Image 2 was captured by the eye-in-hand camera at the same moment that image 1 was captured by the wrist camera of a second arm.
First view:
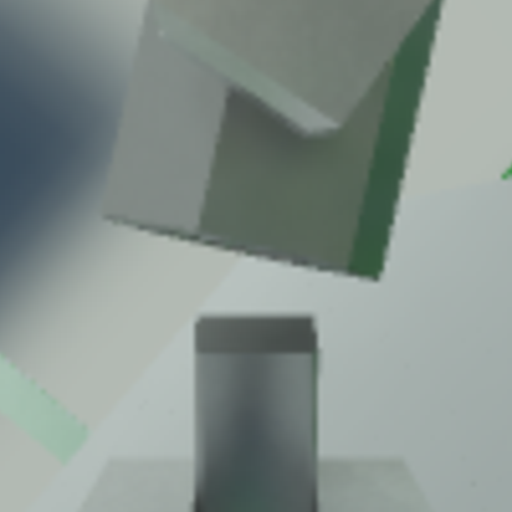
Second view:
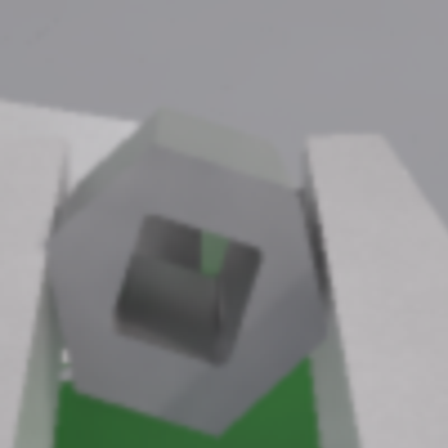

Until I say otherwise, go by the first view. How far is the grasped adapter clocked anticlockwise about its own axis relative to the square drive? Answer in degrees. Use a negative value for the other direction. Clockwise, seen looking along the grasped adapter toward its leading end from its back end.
-19.2
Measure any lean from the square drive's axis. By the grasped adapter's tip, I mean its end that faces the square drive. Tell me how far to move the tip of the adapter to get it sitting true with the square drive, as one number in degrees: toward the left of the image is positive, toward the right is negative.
-12.7°
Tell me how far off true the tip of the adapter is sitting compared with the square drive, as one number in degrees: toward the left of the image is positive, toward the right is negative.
12.7°
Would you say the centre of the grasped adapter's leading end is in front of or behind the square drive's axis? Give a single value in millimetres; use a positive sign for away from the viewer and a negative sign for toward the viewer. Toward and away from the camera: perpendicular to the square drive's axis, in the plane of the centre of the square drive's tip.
5
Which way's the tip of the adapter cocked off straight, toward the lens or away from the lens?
Toward
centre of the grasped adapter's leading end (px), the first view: (242, 250)
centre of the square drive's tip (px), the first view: (255, 332)
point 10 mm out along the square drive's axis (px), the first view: (255, 208)
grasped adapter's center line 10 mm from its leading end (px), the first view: (269, 128)
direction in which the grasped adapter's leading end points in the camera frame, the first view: [-0.22, 0.98, 0.00]
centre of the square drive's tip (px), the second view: (158, 230)
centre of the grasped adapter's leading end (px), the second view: (186, 217)
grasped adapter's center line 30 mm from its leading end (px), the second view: (186, 277)
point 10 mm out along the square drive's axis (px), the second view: (127, 225)
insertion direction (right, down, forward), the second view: [0.30, 0.20, 0.93]
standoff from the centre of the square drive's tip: 5 mm
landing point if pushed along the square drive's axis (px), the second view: (200, 220)
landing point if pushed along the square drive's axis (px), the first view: (242, 314)
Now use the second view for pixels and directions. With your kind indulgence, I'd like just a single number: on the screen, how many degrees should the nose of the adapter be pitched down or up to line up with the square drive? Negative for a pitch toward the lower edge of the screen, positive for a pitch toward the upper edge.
-9.5°
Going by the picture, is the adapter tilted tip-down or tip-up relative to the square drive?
tip-up
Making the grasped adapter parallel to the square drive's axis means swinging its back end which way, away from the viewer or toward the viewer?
away
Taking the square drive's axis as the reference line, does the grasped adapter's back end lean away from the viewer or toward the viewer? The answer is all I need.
toward
